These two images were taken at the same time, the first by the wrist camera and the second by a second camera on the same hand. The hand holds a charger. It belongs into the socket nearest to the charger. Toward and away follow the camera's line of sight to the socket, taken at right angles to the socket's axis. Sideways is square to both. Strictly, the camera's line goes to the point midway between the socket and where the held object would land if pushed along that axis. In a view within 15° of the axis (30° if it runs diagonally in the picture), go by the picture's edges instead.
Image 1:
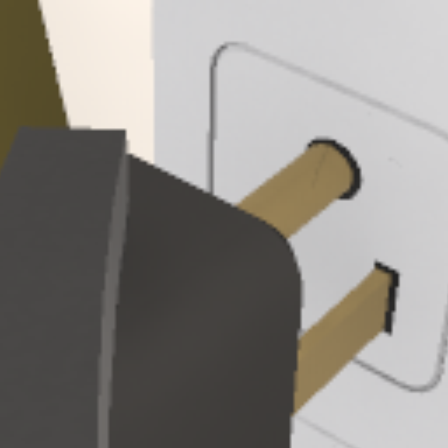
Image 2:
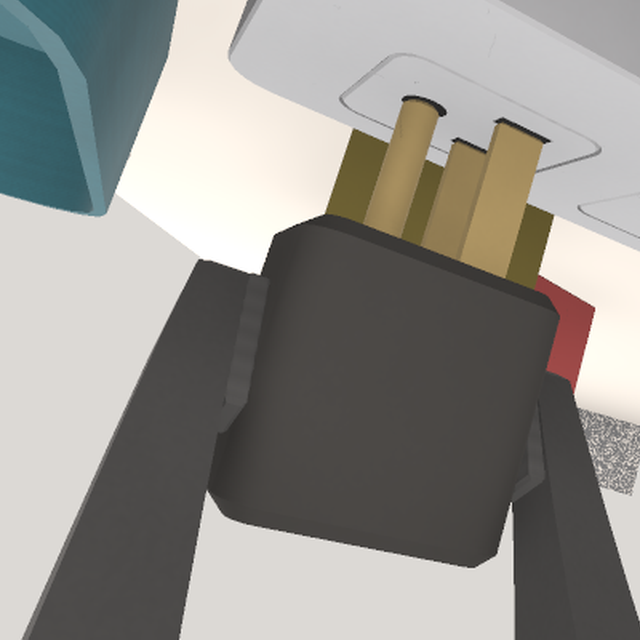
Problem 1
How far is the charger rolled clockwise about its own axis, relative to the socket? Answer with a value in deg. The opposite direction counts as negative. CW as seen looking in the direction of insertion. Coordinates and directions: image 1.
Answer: 0
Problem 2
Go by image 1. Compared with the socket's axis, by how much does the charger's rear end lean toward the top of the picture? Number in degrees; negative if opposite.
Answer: 0
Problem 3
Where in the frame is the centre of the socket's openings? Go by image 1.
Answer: (327, 223)
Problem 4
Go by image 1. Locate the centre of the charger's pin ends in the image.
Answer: (326, 221)
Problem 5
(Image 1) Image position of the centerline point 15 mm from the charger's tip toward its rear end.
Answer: (219, 311)
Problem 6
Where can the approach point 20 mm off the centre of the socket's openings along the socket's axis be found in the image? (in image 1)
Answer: (181, 348)
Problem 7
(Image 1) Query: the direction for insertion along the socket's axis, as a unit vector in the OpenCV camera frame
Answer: [0.60, -0.55, 0.58]
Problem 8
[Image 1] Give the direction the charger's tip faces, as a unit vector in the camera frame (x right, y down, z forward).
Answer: [0.60, -0.55, 0.58]
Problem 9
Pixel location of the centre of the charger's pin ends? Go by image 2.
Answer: (462, 125)
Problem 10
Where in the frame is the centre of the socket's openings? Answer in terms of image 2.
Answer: (464, 125)
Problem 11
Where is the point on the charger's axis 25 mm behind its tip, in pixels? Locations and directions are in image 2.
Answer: (404, 312)
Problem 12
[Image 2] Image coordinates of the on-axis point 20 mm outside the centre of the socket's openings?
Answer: (420, 273)
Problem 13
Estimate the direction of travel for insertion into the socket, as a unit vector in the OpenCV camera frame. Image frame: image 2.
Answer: [0.27, -0.94, 0.20]
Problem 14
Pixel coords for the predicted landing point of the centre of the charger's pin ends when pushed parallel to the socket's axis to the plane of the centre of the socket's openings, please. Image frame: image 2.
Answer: (462, 124)
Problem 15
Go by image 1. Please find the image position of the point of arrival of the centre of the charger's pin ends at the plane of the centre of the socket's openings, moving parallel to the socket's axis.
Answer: (327, 220)
